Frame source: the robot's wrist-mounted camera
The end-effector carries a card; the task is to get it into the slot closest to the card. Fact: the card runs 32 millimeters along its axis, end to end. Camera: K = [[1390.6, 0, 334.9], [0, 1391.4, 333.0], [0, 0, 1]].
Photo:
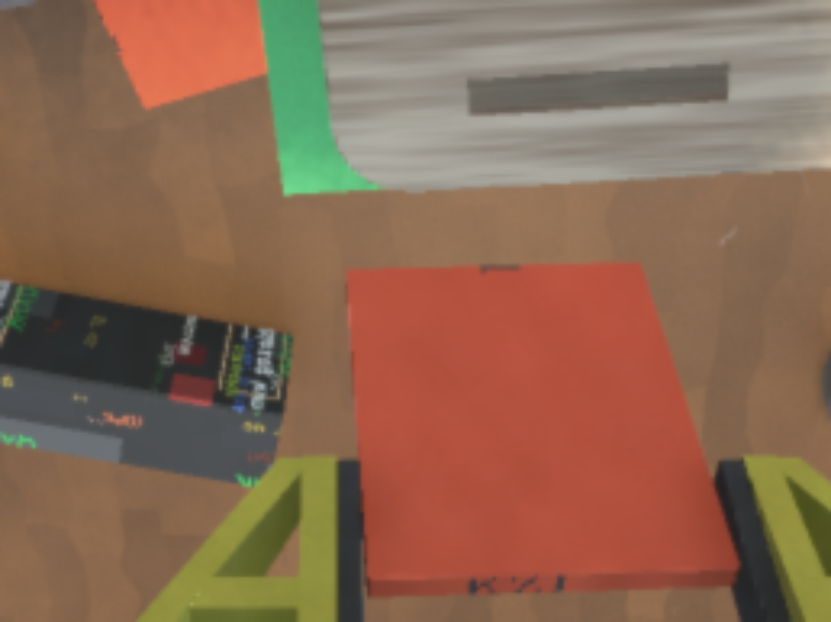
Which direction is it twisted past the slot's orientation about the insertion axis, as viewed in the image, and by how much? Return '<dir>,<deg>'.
clockwise,5

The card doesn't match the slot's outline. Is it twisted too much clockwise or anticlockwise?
clockwise

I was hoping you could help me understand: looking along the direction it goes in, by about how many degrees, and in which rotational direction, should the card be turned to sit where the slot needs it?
5° counterclockwise

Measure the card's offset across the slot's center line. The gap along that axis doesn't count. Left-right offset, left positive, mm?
11.6 mm

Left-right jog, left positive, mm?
-11.6 mm

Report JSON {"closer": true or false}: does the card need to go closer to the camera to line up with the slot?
{"closer": false}

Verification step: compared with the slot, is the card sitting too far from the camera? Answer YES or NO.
NO

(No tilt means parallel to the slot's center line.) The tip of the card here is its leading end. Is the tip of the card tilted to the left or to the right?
The tip is tilted to the left.

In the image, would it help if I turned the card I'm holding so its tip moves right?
Yes

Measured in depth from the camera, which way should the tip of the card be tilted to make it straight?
Away from the camera

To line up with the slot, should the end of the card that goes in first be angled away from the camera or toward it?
away
